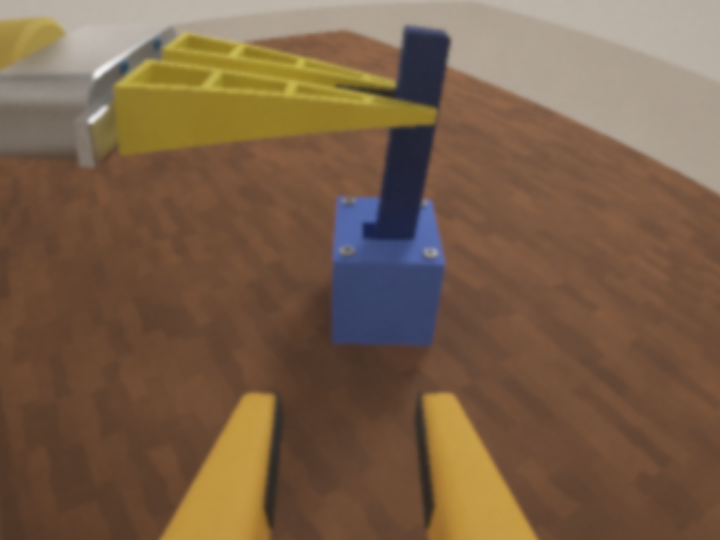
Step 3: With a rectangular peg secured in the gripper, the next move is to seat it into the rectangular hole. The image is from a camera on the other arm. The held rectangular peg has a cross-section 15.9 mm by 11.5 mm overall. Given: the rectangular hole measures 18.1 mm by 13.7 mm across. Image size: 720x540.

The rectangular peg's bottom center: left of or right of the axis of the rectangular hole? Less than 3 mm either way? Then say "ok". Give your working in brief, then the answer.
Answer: Bottom at (394, 232), rectangular hole at (383, 230)
Gap along the axis ≈ 0.7 mm
Pushed straight in, it lands at (394, 233)
Its miss has a component of 10.9 px right
Scale that way ≈ 2.37 px/mm
Offset = 10.9 / 2.37 = 4.6 mm
Answer: Right
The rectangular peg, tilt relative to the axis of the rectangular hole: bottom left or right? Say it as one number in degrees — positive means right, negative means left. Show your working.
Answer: Bottom at (394, 232)
50 mm back along its center line: (413, 121)
If it were straight, that would be at (403, 120)
The difference has a component of 9.8 px right
At about 2.66 px/mm, that's 9.8 / 2.66 = 3.7 mm
Its upper end leans asin(3.7 / 50) = 4° that way, so its bottom points left
Answer: -4
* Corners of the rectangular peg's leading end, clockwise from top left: (378, 225), (409, 228), (411, 240), (378, 237)
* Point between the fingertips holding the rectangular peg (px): (431, 106)
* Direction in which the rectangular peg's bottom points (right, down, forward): [-0.10, 0.83, 0.56]
